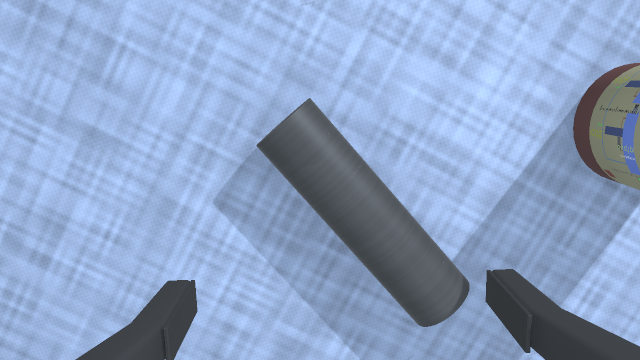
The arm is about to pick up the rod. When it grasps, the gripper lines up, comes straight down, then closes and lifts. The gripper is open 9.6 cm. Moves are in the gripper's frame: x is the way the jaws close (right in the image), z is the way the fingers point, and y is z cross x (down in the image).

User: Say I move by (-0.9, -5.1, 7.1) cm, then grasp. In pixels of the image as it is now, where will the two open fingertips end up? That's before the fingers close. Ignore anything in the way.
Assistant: (202, 123) and (417, 116)

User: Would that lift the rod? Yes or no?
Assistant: No

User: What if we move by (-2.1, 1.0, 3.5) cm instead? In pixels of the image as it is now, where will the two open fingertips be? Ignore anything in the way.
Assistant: (164, 283) and (404, 275)

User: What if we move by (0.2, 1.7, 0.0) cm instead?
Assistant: (205, 343) and (488, 333)

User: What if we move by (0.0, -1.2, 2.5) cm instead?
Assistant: (208, 238) and (464, 230)

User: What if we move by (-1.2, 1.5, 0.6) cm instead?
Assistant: (168, 331) and (444, 322)

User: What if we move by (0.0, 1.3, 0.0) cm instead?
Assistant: (199, 331) and (484, 321)

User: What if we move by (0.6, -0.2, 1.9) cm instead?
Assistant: (224, 269) and (486, 260)

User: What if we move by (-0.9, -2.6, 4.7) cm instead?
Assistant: (194, 190) and (427, 182)
